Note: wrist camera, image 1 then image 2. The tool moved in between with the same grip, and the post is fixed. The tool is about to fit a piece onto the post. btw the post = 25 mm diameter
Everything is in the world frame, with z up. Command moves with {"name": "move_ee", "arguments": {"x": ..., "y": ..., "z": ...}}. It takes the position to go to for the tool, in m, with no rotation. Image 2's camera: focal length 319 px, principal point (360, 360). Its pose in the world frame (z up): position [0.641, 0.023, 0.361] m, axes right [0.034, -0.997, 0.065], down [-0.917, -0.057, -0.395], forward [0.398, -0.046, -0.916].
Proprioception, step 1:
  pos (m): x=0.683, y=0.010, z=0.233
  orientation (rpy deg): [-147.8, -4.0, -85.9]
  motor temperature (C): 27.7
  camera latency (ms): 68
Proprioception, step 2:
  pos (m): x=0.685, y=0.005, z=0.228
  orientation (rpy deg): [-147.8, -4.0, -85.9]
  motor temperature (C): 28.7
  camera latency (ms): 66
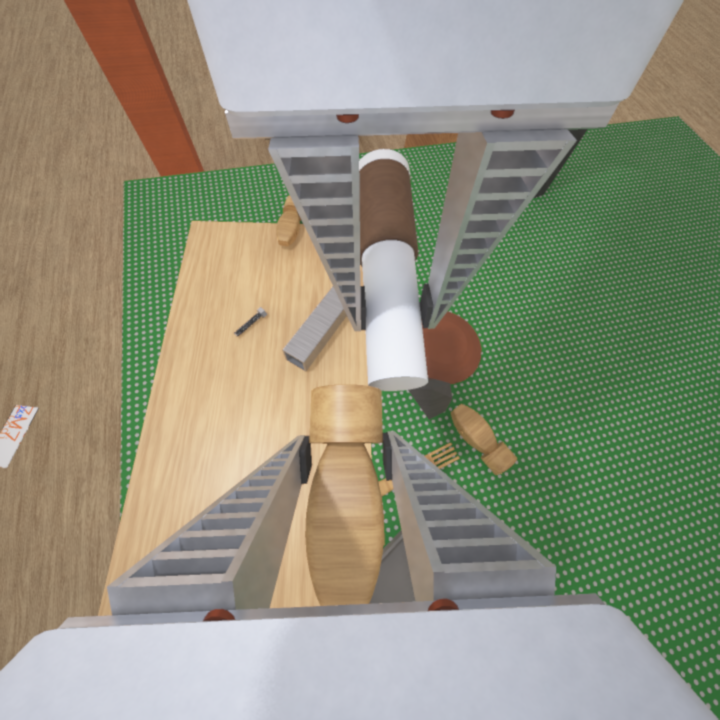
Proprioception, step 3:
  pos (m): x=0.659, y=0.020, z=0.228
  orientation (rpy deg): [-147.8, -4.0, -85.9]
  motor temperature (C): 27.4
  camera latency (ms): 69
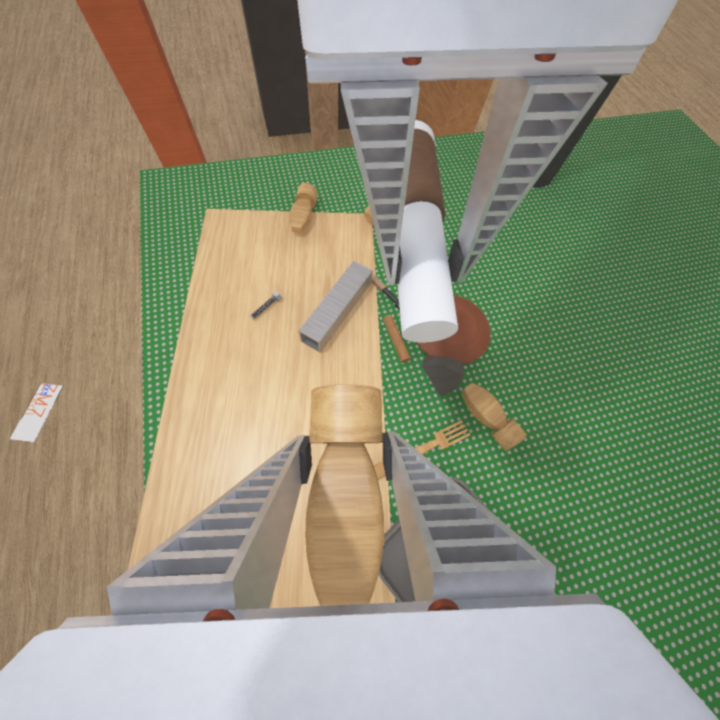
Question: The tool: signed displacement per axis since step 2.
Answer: x=-0.026, y=0.015, z=0.000
